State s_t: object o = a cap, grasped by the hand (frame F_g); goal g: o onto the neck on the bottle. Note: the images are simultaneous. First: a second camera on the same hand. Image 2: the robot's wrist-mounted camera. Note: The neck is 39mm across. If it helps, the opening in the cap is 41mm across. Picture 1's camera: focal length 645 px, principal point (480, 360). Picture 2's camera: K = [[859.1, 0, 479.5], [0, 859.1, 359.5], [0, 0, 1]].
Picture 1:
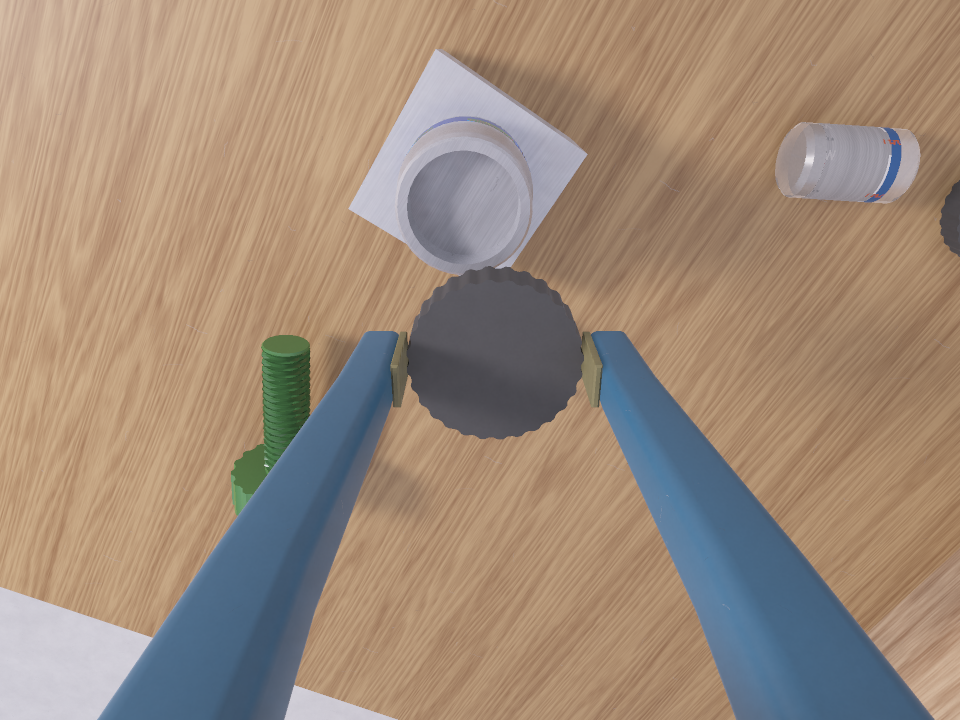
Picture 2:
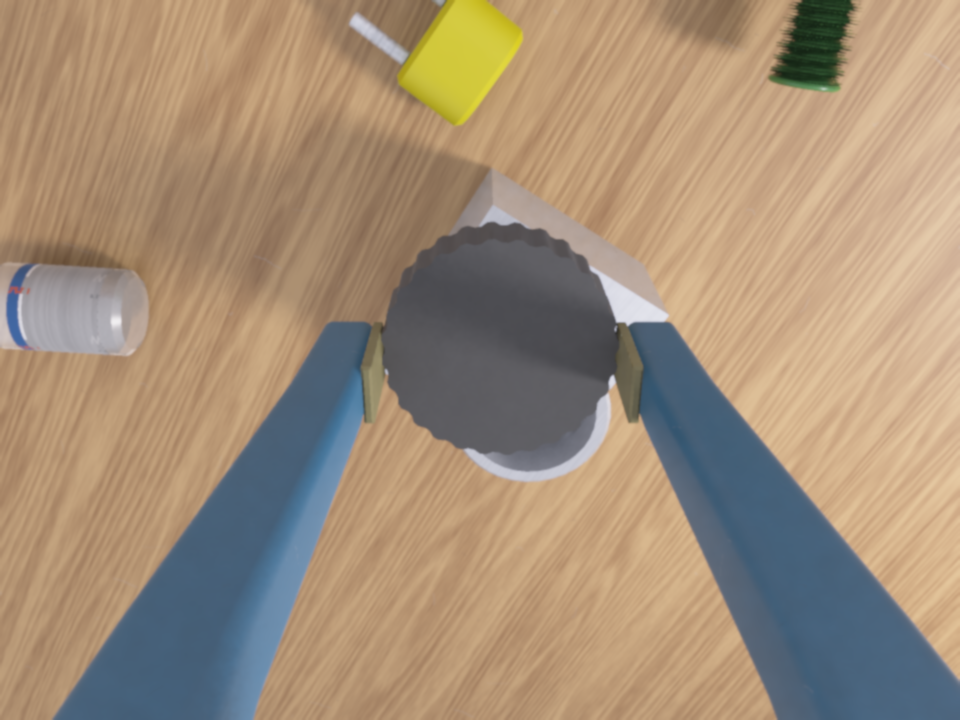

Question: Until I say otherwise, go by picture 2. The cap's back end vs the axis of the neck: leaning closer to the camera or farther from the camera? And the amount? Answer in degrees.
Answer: 0 degrees
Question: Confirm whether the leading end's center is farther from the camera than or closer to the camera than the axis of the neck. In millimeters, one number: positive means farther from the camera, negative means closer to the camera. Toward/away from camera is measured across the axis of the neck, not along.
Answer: -32.9
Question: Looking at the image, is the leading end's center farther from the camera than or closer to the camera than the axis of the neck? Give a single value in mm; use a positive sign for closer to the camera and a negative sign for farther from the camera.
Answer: 32.9
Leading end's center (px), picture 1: (494, 346)
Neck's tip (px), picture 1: (463, 209)
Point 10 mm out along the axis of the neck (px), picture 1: (463, 218)
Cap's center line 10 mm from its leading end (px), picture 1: (494, 362)
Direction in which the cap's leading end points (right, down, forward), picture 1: [0.00, -0.43, 0.90]
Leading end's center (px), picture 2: (498, 330)
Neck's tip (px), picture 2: (530, 416)
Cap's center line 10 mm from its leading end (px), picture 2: (500, 351)
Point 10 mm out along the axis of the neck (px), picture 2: (532, 437)
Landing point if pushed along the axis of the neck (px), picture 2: (497, 291)
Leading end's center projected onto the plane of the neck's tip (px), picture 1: (492, 316)
